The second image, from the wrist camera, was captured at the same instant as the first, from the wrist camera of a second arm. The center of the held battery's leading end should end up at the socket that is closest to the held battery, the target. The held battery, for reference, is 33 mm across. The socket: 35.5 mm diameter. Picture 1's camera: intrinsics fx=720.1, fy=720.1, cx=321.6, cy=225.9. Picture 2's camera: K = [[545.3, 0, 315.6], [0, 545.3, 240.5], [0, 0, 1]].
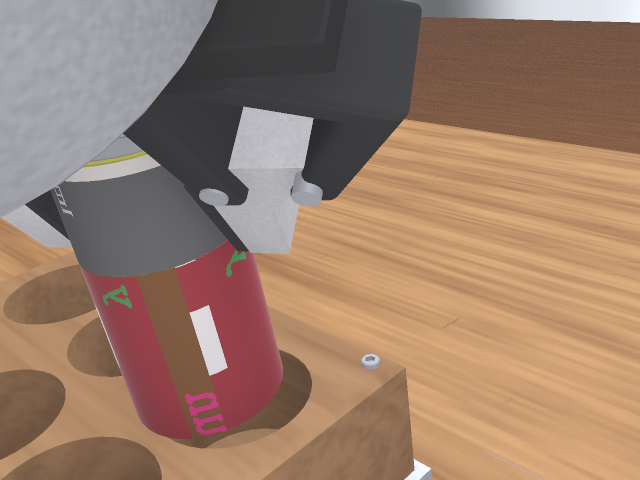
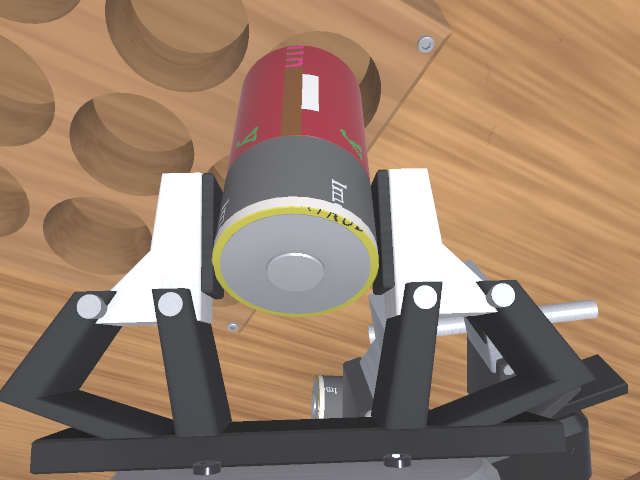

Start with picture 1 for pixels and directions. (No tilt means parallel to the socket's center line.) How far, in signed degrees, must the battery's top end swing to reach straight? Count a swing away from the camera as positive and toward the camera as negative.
+2°
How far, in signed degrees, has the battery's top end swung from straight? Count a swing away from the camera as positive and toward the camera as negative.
-2°
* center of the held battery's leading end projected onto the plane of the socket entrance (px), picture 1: (212, 393)
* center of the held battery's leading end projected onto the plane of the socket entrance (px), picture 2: (300, 97)
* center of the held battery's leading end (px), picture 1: (210, 385)
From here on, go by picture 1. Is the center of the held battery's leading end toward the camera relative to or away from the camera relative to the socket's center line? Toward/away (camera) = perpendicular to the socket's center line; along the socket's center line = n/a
away
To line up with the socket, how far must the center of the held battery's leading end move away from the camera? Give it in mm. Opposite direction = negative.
-1.6
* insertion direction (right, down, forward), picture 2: [-0.04, -0.67, 0.74]
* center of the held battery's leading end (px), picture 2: (301, 101)
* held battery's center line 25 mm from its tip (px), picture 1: (180, 291)
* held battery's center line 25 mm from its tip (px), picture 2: (299, 157)
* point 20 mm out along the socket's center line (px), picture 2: (320, 132)
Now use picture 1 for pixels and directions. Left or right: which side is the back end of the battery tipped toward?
Left
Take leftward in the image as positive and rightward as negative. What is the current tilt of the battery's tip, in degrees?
-4°
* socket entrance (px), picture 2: (317, 94)
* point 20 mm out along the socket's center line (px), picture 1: (216, 315)
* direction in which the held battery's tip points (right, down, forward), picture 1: [0.18, 0.87, 0.46]
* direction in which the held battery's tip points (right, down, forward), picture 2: [0.00, -0.72, 0.69]
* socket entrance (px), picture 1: (232, 392)
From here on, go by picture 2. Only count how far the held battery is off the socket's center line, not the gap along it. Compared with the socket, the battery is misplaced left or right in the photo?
Left
